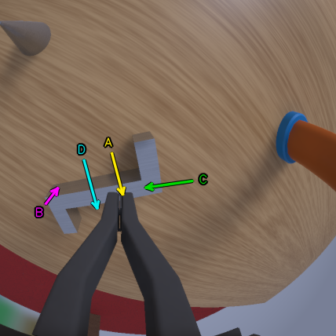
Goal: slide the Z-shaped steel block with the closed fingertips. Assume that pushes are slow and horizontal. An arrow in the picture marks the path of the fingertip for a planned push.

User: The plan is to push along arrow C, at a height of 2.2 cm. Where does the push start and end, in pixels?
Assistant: From (192, 181) to (146, 187)

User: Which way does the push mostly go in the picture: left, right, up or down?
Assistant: left

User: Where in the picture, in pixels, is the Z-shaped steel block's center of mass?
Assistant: (101, 188)

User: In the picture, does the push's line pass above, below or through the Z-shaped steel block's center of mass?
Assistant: Through it

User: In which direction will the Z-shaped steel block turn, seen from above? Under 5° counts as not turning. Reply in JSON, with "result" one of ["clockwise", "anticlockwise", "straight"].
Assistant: {"result": "straight"}
